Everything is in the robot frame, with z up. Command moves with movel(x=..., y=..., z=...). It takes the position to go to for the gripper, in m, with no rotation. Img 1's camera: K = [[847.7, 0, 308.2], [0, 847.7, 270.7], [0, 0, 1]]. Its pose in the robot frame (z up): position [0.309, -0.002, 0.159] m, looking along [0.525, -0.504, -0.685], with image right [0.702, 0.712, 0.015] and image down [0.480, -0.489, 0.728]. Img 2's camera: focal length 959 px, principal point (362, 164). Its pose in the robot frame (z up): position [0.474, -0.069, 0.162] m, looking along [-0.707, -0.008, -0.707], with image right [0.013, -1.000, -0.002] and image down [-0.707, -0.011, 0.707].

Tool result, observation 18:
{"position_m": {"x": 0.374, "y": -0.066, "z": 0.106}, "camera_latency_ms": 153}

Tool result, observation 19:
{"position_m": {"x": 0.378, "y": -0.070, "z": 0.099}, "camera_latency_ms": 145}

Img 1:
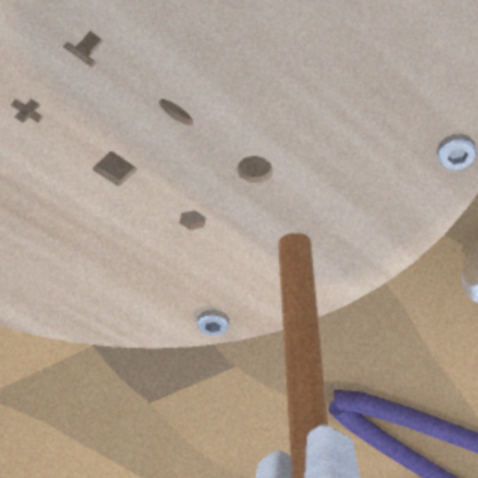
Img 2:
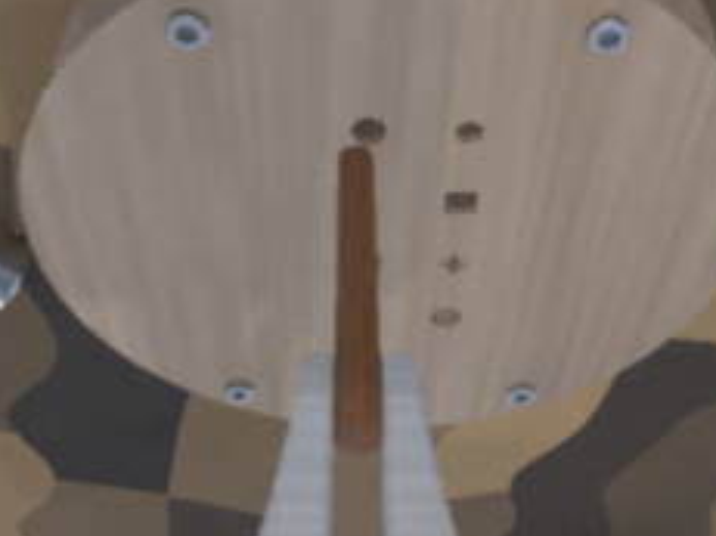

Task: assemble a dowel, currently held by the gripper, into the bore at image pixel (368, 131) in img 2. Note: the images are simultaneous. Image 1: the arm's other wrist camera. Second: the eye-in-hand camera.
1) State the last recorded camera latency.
145 ms
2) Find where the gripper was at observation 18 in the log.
{"x": 0.374, "y": -0.066, "z": 0.106}
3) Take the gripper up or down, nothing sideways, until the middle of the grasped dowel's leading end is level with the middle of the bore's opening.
movel(x=0.378, y=-0.070, z=0.085)
